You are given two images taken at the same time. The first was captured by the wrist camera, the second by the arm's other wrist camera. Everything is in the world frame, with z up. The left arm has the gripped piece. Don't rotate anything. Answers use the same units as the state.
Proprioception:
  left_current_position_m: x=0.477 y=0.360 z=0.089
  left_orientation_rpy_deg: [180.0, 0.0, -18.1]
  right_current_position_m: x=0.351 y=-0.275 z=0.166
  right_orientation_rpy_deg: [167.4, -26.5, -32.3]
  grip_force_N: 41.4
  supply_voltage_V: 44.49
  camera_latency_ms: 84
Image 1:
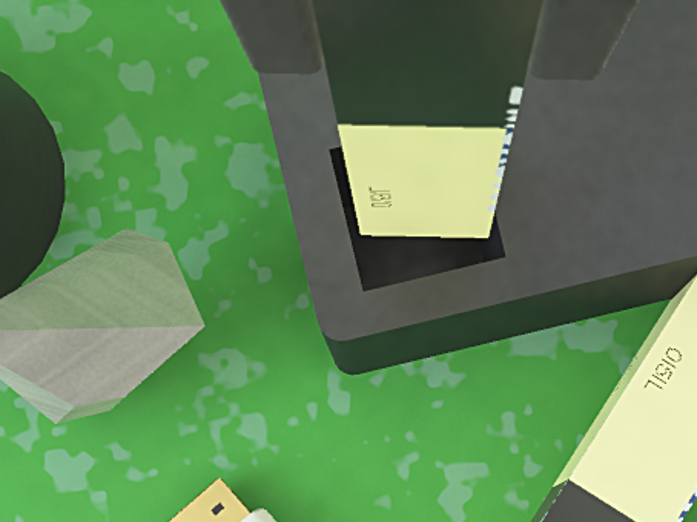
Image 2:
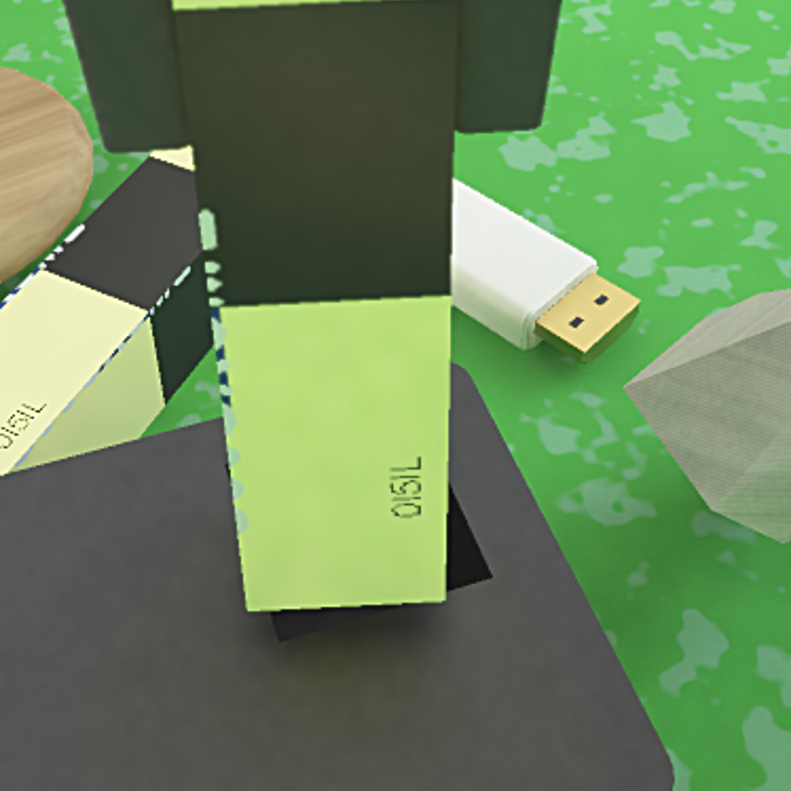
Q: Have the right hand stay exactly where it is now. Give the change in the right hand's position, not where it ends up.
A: x=0.000 y=0.000 z=0.000
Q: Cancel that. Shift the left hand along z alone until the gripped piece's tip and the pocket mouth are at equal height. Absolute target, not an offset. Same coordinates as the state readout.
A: x=0.477 y=0.360 z=0.085
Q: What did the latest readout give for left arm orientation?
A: [180.0, 0.0, -18.1]
